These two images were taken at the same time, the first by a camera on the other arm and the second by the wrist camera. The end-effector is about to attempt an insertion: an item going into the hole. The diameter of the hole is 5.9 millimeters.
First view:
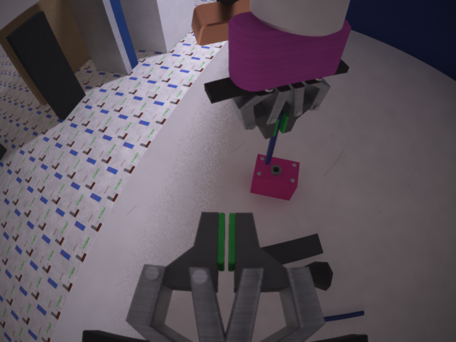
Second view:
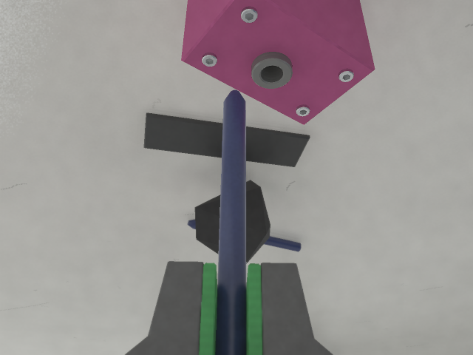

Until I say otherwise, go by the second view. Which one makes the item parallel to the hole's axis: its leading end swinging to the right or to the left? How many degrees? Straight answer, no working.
0°

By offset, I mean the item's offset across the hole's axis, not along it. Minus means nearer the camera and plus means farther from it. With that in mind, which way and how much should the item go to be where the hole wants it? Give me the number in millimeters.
+4 mm

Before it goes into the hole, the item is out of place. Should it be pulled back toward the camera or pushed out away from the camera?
Pushed out
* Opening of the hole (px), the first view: (276, 169)
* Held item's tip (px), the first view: (267, 164)
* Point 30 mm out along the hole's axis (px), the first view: (281, 152)
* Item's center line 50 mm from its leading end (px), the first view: (275, 129)
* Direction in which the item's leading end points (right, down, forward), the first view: [0.01, 0.49, 0.87]
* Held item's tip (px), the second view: (234, 93)
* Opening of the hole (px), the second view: (272, 75)
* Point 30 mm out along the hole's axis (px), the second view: (276, 167)
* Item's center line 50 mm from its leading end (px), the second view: (231, 288)
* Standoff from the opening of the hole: 10 mm
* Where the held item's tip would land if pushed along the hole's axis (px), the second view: (235, 64)
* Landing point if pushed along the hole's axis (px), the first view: (265, 169)
